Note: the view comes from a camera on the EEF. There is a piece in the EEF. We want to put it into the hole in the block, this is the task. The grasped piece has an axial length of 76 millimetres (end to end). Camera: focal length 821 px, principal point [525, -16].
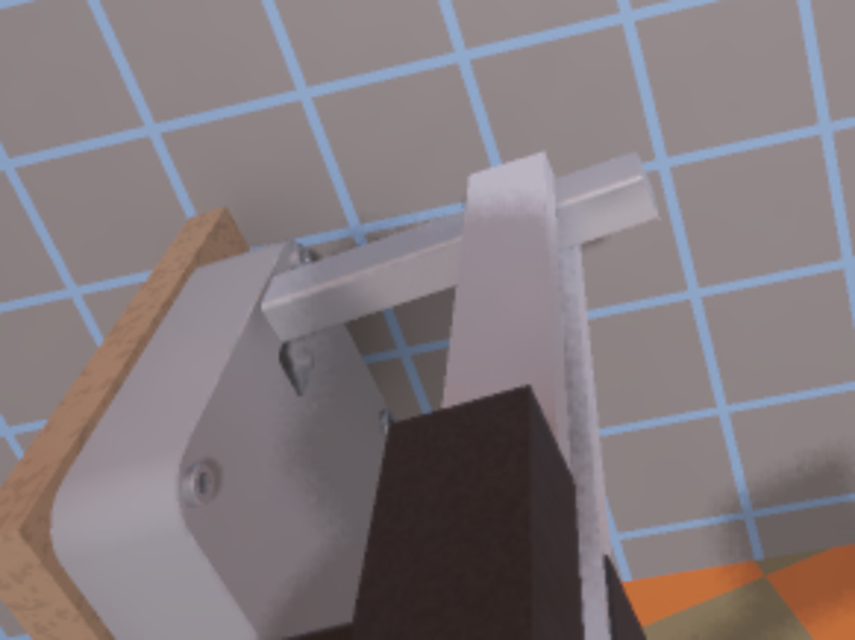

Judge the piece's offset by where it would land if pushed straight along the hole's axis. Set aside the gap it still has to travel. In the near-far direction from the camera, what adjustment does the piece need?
Move it farther from the camera.

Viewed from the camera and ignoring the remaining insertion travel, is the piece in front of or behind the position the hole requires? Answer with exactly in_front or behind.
in_front

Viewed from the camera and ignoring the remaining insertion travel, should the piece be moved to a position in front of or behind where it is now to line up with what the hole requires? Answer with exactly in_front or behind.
behind

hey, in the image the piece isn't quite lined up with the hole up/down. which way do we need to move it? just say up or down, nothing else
down

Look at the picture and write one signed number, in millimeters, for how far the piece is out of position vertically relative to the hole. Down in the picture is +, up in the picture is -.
-9.9 mm

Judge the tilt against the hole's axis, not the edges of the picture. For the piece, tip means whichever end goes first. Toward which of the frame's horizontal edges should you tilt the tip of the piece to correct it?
Toward the top edge

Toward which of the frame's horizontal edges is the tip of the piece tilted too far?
Toward the bottom edge

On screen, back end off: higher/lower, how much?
Higher, 2°

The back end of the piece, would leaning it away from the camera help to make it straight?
Yes
